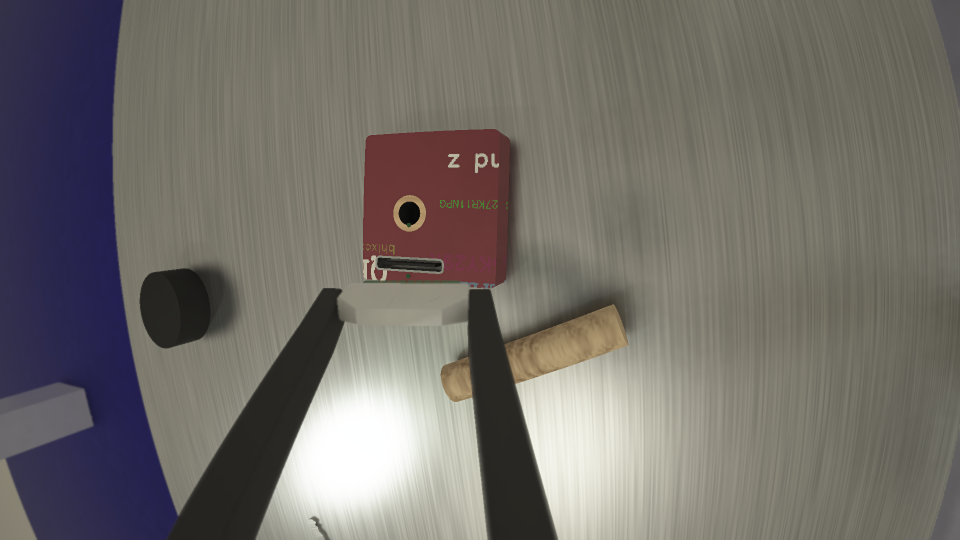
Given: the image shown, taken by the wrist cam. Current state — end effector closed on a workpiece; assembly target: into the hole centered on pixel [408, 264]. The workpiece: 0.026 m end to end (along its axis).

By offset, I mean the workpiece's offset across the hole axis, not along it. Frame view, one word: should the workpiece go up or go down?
up
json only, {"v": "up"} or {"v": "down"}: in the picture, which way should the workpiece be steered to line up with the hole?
{"v": "up"}
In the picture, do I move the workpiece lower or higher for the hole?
Move it higher in the picture.
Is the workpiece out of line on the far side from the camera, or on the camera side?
On the camera side, 26.6 mm.
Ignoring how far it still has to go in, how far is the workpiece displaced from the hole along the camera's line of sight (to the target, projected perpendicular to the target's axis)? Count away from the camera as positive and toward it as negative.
-26.6 mm
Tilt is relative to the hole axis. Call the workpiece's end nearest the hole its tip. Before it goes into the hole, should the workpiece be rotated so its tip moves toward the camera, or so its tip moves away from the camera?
It should be rotated so its tip moves toward the camera.
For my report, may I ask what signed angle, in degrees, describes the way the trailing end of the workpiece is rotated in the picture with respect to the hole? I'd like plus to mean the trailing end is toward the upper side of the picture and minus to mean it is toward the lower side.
-14°
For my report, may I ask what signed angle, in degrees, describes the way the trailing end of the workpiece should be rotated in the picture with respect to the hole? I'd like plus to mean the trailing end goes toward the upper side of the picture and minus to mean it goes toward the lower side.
+14°
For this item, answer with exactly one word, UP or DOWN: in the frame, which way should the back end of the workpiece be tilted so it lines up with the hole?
UP
